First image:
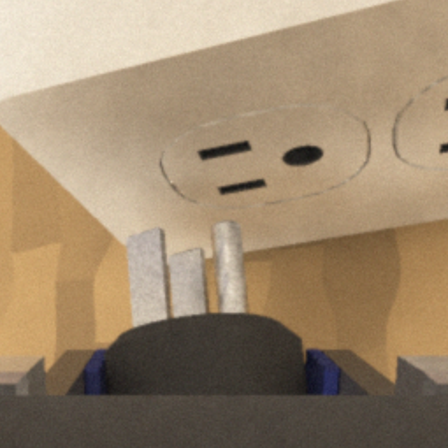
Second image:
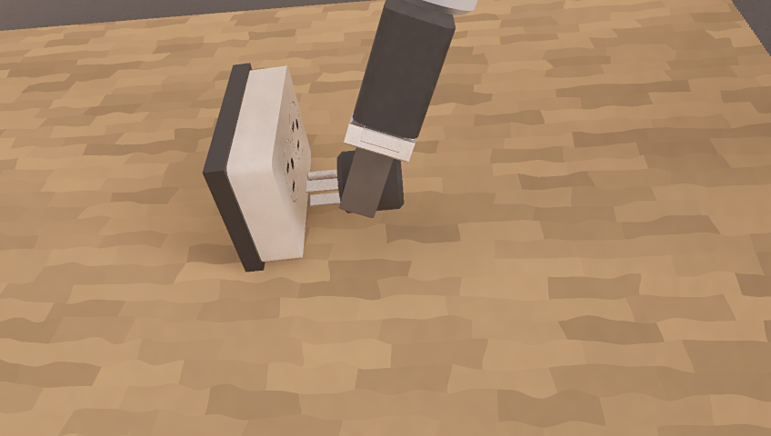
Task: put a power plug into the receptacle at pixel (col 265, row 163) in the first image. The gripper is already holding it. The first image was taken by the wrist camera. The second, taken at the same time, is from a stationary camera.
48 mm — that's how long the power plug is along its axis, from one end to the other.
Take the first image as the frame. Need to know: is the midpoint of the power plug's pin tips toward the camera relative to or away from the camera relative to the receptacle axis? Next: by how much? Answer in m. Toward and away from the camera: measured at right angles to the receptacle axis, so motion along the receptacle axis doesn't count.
Away, 0.0033 m

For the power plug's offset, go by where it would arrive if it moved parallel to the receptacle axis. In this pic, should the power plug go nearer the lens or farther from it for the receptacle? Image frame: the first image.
Nearer

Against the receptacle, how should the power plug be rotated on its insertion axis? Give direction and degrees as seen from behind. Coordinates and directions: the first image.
Clockwise 15°

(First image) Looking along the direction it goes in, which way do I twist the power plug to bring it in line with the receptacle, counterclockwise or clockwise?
Twist it 15° clockwise.

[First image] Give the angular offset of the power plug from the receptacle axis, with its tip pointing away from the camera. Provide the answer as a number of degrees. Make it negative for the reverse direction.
-3

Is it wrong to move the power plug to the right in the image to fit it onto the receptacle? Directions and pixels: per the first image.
No

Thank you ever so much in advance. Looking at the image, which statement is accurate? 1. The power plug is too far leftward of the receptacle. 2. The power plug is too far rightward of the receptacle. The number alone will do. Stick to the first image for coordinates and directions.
1
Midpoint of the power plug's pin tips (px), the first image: [193, 234]
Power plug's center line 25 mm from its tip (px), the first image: [206, 386]
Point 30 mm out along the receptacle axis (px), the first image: [280, 348]
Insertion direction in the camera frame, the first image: [-0.06, -0.99, 0.16]
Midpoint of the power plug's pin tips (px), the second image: [307, 185]
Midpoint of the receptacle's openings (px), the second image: [291, 170]
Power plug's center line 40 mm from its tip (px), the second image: [385, 179]
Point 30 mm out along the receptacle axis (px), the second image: [348, 163]
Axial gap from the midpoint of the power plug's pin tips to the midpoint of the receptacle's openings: 0.0092 m
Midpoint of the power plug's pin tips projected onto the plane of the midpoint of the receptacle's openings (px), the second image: [290, 187]
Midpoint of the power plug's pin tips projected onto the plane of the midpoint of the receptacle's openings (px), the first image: [189, 181]

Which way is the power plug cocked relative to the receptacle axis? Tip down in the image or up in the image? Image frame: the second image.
Up

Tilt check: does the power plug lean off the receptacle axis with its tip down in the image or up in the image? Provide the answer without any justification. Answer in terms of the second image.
Up
